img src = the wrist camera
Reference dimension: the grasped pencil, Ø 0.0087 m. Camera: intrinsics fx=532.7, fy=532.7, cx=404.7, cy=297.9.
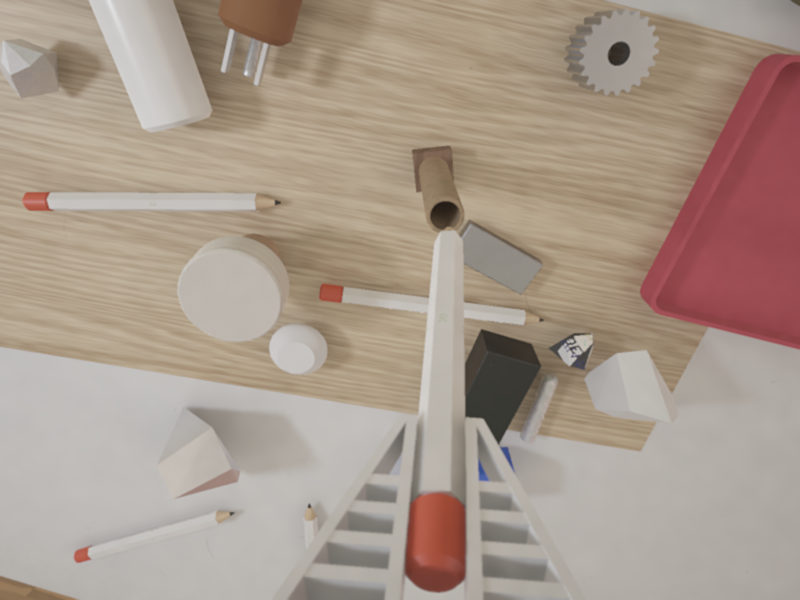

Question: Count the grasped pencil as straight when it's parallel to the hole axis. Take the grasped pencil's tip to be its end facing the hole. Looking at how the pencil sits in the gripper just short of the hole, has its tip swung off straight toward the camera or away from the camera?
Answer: Its tip has swung 3.5° toward the camera.

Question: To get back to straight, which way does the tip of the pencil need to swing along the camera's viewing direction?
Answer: Away from the camera

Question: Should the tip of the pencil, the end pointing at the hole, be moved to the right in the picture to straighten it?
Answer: No

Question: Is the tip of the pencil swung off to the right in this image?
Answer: Yes.

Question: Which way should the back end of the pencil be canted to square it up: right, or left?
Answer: It should be canted right.
